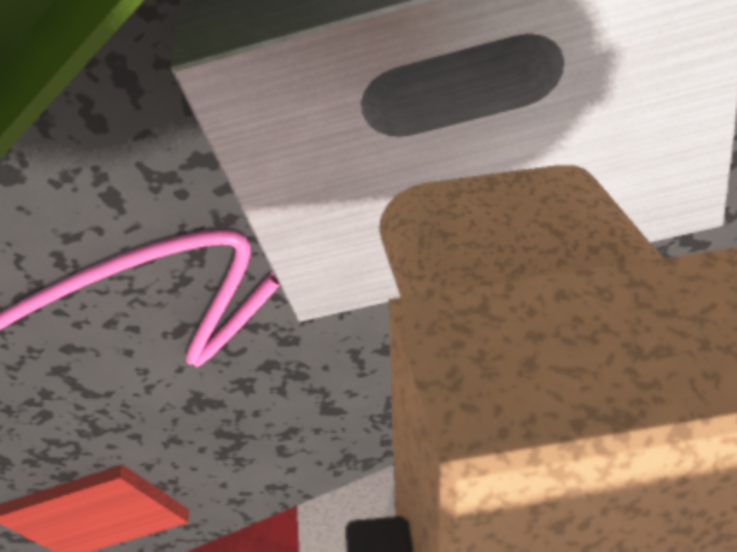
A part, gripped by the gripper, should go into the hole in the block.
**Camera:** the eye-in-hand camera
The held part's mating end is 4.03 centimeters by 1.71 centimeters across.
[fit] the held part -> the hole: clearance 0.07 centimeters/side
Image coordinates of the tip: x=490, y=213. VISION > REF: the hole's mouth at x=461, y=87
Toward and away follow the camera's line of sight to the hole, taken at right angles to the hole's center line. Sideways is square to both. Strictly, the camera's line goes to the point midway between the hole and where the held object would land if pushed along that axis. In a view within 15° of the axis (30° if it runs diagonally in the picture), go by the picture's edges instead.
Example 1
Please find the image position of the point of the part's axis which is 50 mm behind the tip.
x=630, y=456
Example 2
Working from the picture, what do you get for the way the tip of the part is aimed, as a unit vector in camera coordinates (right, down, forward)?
[-0.13, -0.49, 0.86]
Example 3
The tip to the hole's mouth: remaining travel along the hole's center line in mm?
29.4 mm
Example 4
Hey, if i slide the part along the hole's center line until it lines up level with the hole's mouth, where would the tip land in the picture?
x=455, y=111
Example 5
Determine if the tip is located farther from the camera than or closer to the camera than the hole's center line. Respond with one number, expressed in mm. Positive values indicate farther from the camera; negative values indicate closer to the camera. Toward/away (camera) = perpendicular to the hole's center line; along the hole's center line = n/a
5.5
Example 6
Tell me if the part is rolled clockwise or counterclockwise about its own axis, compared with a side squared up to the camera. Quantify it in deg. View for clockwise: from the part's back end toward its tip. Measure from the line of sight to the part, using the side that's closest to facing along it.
clockwise, 26°
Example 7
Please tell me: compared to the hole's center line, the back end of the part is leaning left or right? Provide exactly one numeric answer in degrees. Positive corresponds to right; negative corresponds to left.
7
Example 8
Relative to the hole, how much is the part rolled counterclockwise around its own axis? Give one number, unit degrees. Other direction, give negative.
-13
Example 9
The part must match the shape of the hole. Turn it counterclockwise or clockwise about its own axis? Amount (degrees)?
counterclockwise, 13°
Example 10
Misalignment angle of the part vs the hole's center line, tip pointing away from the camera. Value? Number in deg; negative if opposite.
8
